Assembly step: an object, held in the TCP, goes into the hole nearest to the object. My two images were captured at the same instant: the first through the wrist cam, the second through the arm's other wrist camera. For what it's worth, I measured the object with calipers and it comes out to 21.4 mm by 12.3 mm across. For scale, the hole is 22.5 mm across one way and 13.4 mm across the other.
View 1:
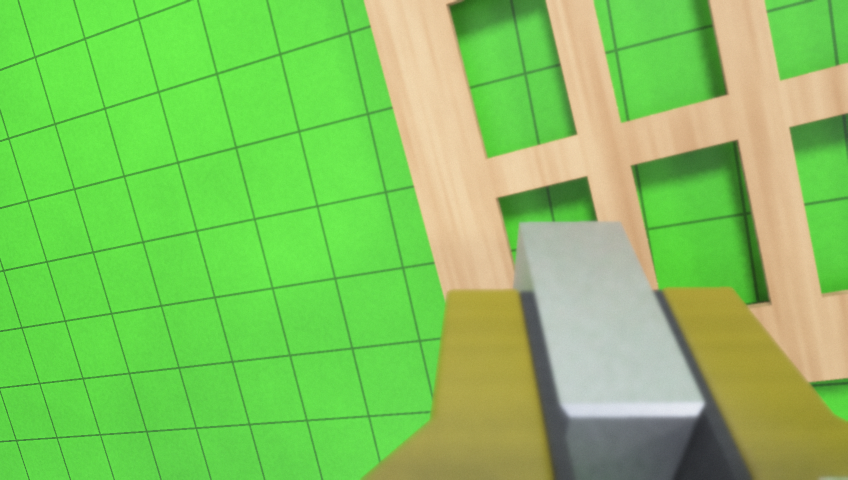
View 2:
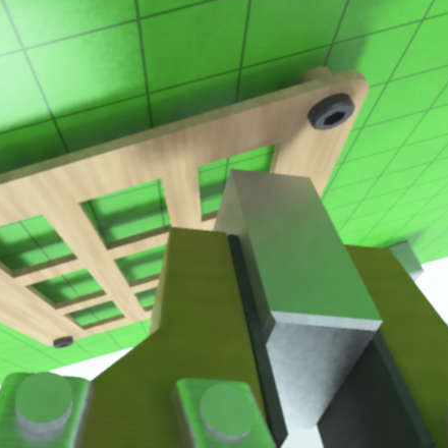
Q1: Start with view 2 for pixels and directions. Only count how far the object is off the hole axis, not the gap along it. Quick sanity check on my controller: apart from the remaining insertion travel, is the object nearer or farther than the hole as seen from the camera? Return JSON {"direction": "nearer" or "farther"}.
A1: {"direction": "nearer"}

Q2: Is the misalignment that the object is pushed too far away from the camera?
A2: No

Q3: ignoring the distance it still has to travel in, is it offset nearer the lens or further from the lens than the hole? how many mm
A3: nearer the lens, 1.4 mm

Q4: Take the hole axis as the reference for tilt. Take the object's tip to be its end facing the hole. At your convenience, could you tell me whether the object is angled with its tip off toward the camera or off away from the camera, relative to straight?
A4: Away

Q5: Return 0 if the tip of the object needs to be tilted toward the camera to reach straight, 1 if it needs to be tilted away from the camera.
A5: 0

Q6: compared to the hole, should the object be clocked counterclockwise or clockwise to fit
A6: counterclockwise

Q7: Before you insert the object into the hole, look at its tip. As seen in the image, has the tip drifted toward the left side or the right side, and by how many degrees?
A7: The right side, 4 degrees
